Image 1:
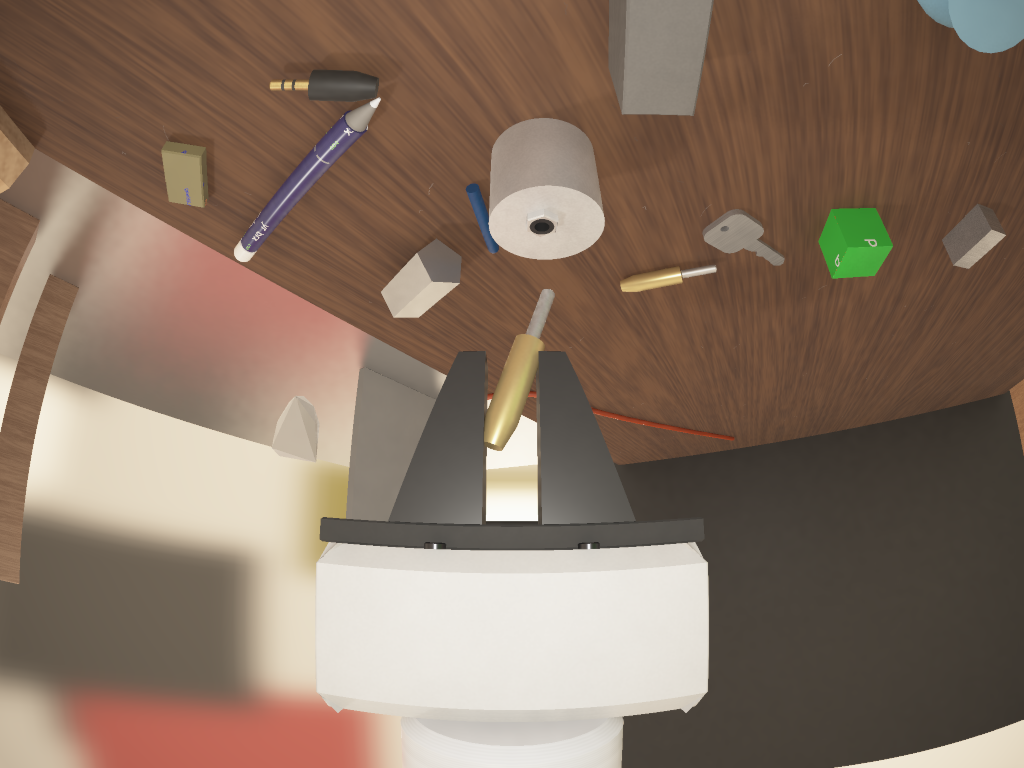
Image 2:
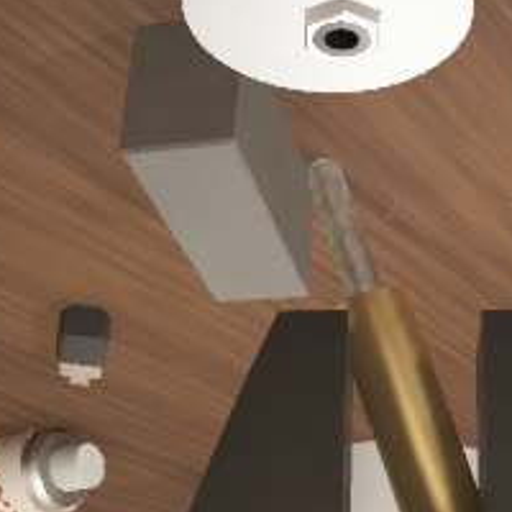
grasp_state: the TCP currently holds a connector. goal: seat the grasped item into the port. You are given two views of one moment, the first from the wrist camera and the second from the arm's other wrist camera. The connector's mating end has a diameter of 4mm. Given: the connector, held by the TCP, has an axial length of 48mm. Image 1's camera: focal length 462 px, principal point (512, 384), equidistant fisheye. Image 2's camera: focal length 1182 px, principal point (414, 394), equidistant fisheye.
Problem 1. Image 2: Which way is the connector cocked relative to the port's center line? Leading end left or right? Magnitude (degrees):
19.0° left
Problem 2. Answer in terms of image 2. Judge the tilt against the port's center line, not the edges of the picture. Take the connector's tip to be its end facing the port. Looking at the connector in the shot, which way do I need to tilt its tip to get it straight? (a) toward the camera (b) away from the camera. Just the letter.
b
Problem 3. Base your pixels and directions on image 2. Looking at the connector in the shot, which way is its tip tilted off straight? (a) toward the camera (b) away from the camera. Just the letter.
a
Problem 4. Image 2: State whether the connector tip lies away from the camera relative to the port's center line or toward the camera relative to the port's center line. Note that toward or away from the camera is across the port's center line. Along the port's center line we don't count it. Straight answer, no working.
toward
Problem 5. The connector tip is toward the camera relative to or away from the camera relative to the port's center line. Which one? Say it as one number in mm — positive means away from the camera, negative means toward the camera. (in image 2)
-3.8
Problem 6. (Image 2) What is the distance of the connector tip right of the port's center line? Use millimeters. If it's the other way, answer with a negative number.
-1.9
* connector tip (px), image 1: (548, 291)
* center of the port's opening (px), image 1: (541, 226)
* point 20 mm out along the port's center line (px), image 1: (544, 280)
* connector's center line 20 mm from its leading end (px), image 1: (527, 349)
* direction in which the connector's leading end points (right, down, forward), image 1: [0.32, -0.86, 0.39]
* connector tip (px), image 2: (321, 165)
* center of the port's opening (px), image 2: (341, 39)
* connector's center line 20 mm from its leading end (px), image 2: (375, 320)
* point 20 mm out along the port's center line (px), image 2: (336, 173)
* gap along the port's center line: 21.2 mm
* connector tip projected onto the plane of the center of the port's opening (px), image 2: (327, 20)
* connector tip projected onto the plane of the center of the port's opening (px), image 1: (546, 234)
